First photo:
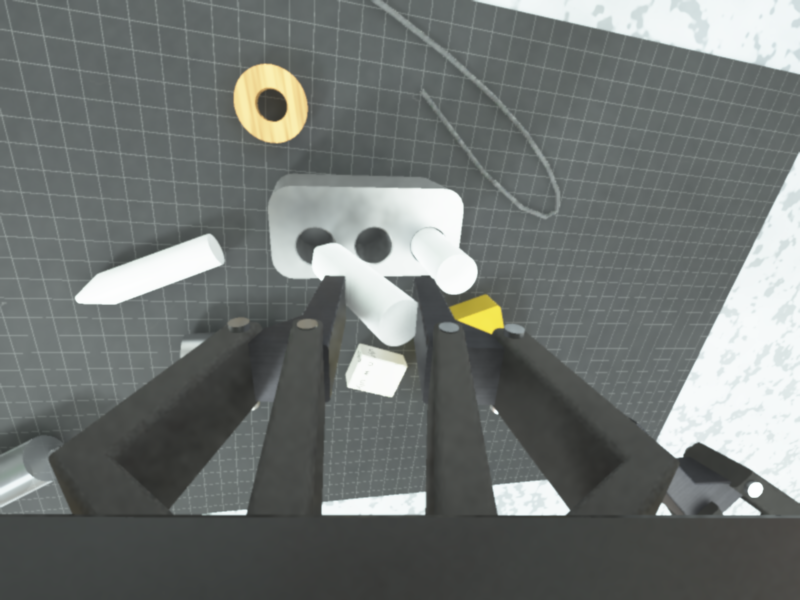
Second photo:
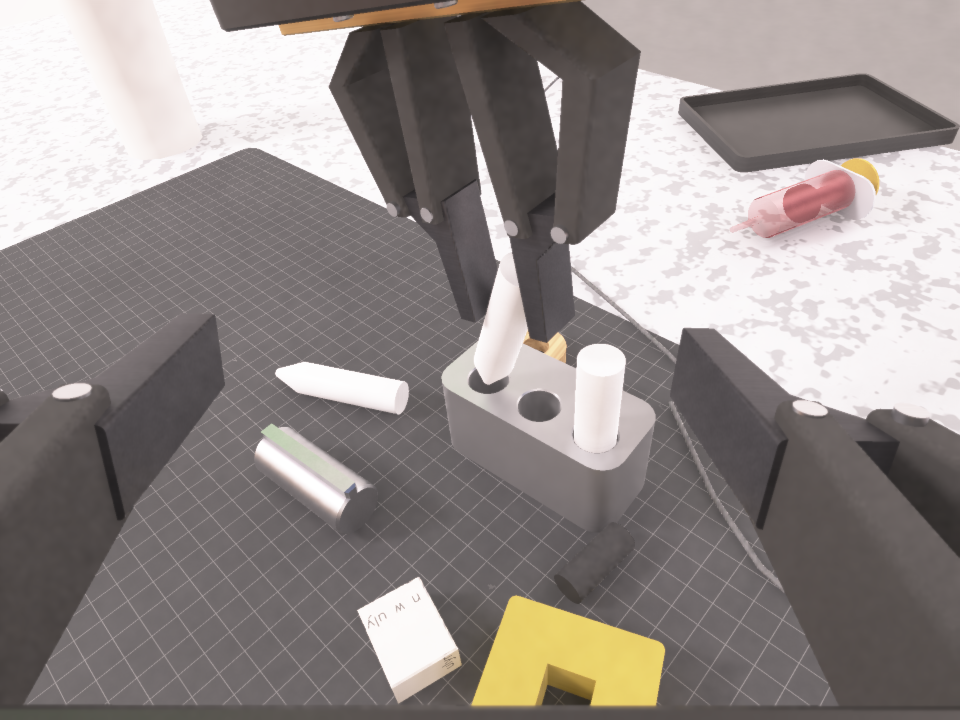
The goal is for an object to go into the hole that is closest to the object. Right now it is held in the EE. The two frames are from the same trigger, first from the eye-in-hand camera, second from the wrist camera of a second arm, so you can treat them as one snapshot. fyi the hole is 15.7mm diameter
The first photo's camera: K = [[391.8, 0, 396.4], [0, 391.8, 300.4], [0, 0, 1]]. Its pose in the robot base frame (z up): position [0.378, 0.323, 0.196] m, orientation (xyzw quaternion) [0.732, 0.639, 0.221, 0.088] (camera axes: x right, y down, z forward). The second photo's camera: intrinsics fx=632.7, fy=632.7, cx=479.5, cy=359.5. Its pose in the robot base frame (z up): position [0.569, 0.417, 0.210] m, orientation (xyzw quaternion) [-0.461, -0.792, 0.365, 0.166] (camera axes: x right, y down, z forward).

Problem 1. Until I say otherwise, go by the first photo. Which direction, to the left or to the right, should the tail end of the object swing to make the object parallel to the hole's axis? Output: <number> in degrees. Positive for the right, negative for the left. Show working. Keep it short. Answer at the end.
Leading end at [318, 250]
50 mm back along its center line: [376, 301]
If it were straight, that would be at [323, 301]
The difference has a component of 53.2 px to the right
At about 3.3 px/mm, that's 53.2 / 3.3 = 16.1 mm
Its tail end leans asin(16.1 / 50) = 19° that way, so its leading end points to the left
Answer: -19
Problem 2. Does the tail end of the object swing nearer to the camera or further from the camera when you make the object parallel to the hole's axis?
Nearer
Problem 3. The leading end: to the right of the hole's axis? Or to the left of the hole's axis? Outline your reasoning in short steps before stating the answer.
Leading end at [318, 250], hole at [315, 246]
Gap along the axis ≈ 0.8 mm
Pushed straight in, it lands at [318, 250]
Its miss has a component of 2.1 px to the right
Scale that way ≈ 2.49 px/mm
Offset = 2.1 / 2.49 = 0.8 mm
Answer: Right
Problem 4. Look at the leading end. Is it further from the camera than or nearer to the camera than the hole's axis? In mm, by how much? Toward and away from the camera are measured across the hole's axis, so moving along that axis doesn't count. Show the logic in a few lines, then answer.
The first photo: leading end at [318, 250], hole at [315, 246]
The second photo: leading end at [487, 380], hole at [488, 378]
Let g be the gap along the axis, d the offset away from the first photo's camera, and s the offset to the right in the first photo
s ≈ 0.9 mm
In the first photo it looks 1.7 mm out along the axis: 0.29 g + 0.96 d - 0.01 s = 1.7
In the second photo it looks -0.7 mm out along the axis: 0.71 g - 0.55 d - 0.44 s = -0.7
Solving: g = 0.8 mm, d = 1.5 mm
Answer: 1.5 mm further
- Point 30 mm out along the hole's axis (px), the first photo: [318, 272]
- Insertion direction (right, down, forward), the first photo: [-0.21, -0.41, 0.89]
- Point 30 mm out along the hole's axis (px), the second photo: [483, 318]
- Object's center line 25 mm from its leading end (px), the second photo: [499, 343]
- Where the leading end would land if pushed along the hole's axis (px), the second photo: [488, 381]
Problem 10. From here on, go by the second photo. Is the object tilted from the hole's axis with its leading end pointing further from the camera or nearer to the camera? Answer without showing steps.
Further
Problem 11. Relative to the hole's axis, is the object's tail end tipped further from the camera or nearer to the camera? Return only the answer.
Nearer
